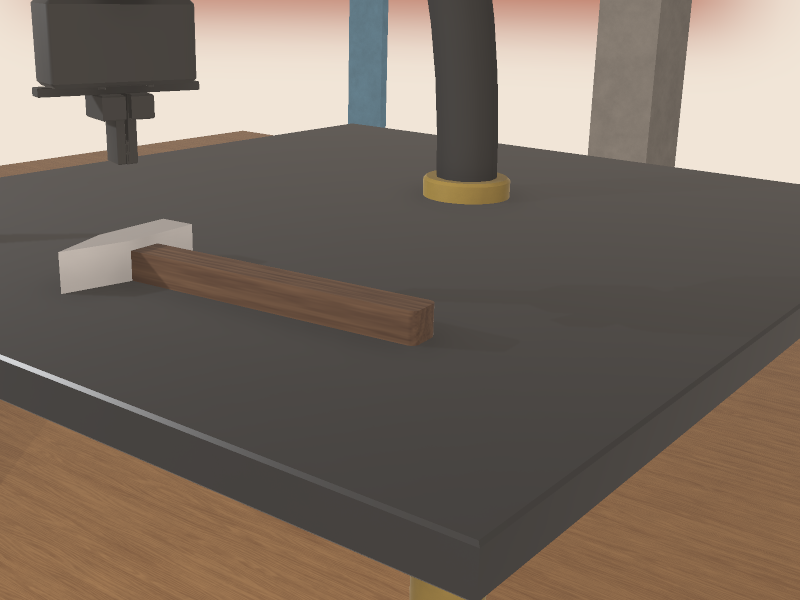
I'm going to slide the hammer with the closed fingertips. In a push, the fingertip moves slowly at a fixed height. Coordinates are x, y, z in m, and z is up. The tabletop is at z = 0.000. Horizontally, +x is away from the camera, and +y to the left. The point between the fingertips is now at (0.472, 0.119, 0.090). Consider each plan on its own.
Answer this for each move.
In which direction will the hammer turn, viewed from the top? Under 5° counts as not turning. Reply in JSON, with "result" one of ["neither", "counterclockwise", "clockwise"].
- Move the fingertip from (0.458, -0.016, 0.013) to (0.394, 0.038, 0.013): {"result": "clockwise"}
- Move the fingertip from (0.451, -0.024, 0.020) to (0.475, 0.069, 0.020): {"result": "clockwise"}
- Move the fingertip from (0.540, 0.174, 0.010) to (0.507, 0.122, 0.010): {"result": "neither"}
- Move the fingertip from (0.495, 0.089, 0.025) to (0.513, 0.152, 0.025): {"result": "neither"}
